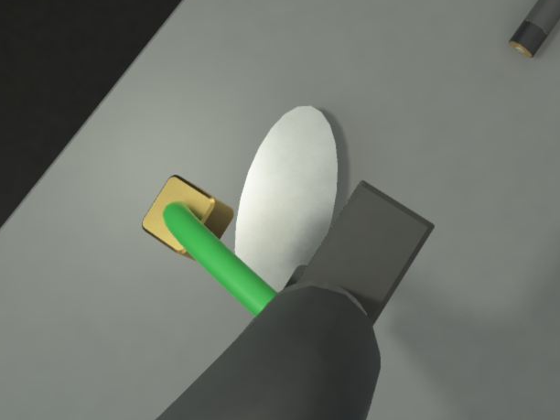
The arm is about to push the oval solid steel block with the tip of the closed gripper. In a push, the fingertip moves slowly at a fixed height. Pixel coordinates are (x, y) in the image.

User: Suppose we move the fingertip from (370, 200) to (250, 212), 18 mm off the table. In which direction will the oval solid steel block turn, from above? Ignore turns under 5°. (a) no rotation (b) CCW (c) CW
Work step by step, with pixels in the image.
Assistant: In the image, it goes mostly left.
The center of mass is at (287, 208).
The push's line passes through the center of mass.
Pushing left, through the center of mass, slides it with almost no turn.
Answer: a
